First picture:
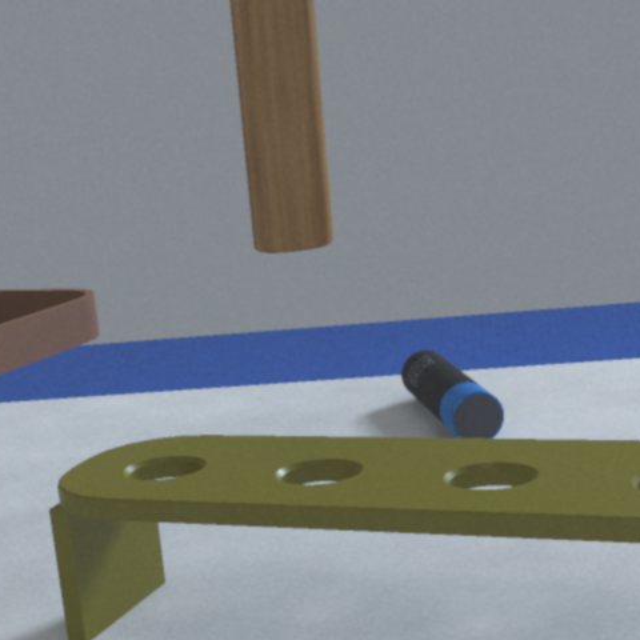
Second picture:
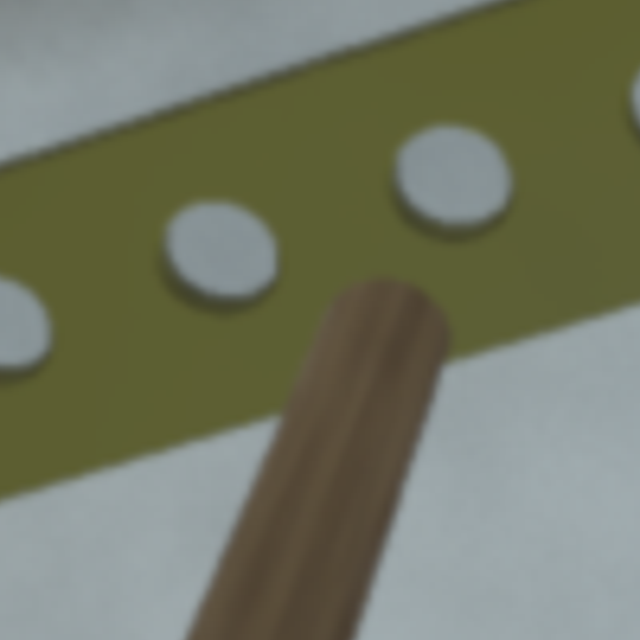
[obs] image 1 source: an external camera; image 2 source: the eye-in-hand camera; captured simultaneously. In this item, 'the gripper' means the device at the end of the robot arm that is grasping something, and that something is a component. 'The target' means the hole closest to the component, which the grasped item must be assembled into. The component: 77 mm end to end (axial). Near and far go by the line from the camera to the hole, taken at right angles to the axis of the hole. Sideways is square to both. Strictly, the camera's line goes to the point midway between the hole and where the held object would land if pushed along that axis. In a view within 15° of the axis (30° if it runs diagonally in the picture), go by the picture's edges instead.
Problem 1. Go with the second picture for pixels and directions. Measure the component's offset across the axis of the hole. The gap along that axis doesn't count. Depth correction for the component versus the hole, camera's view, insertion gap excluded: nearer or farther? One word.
farther
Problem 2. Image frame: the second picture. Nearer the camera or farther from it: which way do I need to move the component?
Farther from it.
